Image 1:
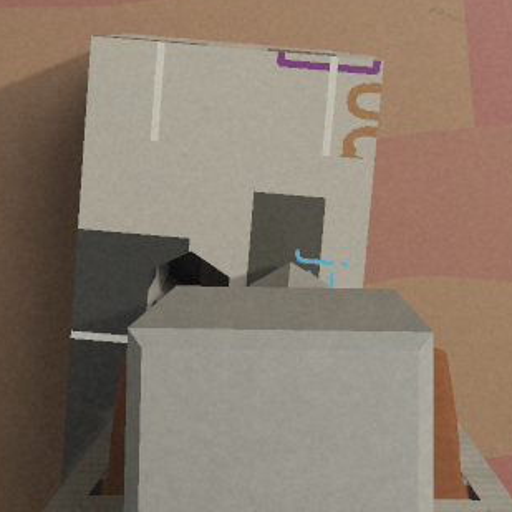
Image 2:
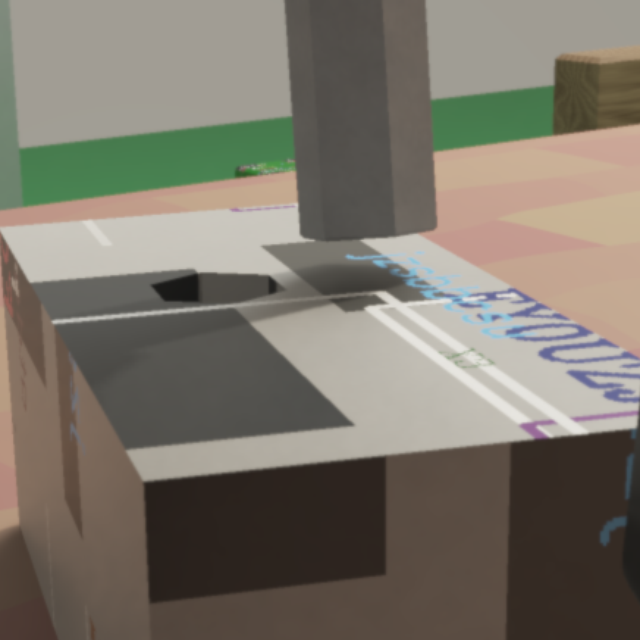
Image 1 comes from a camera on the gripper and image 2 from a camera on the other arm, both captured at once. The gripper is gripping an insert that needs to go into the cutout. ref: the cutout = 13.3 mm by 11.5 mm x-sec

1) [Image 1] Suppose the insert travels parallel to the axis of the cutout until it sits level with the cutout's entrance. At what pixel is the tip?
(290, 301)

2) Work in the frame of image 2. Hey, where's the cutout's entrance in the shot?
(217, 287)

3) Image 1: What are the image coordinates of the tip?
(290, 308)

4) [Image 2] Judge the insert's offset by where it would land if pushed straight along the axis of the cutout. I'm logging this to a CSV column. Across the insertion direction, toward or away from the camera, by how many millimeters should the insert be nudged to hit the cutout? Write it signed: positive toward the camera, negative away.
4.6

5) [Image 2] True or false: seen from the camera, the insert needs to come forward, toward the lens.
True

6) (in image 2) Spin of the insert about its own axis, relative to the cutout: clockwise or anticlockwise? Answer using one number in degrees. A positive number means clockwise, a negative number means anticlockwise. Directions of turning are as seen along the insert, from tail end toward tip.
-4

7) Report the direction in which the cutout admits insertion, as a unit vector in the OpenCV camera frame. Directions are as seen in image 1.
[0.01, -0.09, 1.00]

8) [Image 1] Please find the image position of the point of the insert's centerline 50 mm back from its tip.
(285, 373)

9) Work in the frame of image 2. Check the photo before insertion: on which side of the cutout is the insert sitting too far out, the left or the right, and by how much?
The right, 14.1 mm

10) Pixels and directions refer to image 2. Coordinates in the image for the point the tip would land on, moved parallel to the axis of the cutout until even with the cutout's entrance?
(368, 272)

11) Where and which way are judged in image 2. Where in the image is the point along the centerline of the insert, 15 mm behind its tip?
(358, 72)

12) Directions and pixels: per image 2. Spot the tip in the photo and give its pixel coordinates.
(368, 234)

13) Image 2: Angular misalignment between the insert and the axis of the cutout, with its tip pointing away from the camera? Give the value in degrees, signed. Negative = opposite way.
-8

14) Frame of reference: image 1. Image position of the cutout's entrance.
(187, 296)

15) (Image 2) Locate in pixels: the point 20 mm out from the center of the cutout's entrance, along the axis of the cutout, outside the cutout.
(211, 68)

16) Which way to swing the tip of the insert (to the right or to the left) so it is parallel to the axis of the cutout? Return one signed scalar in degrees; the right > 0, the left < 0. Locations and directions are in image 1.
-2

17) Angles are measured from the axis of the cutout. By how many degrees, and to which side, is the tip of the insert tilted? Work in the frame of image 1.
2° to the right
